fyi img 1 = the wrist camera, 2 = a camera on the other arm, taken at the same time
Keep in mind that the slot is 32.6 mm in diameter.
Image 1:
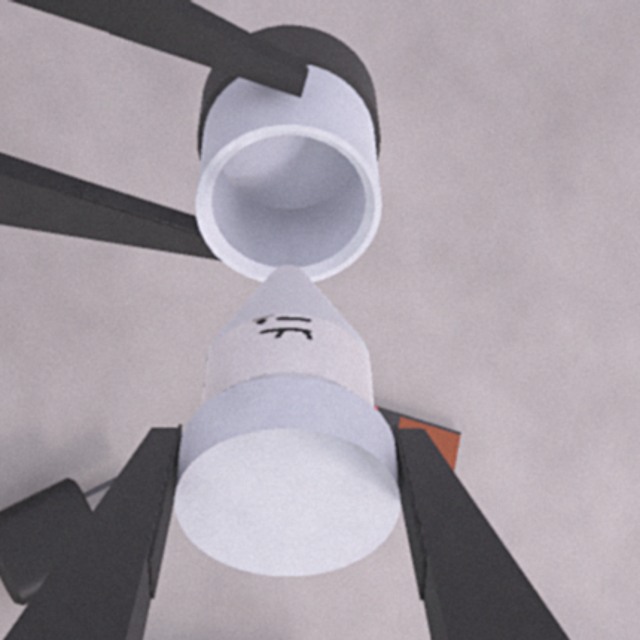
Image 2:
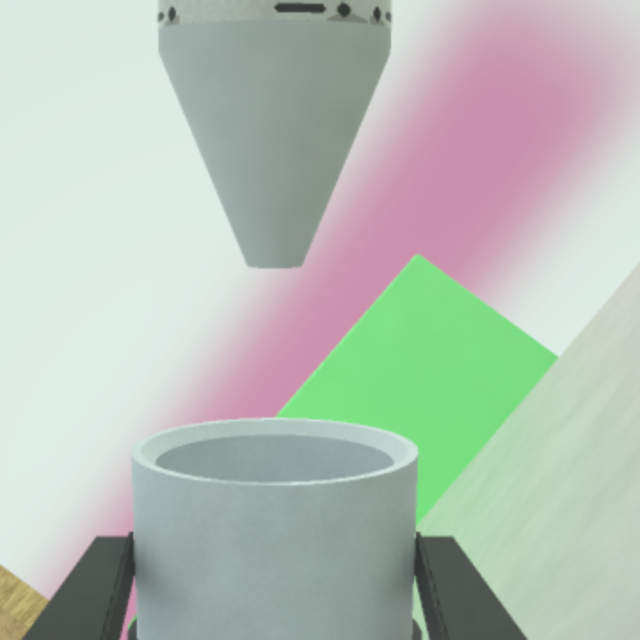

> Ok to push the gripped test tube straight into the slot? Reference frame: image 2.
Yes. It's lined up and straight, so push it straight in.
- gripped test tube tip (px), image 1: (288, 280)
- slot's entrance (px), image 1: (288, 209)
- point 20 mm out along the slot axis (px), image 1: (288, 266)
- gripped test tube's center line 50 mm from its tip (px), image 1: (287, 470)
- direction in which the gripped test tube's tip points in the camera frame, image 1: [0.01, -0.71, 0.70]
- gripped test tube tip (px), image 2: (274, 265)
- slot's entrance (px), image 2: (274, 447)
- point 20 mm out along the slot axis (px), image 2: (274, 299)
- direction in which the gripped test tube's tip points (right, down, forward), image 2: [0.00, 0.96, 0.29]
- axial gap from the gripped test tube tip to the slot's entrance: 24.3 mm
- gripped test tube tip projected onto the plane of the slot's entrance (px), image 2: (274, 447)
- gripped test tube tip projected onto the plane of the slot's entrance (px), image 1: (288, 209)
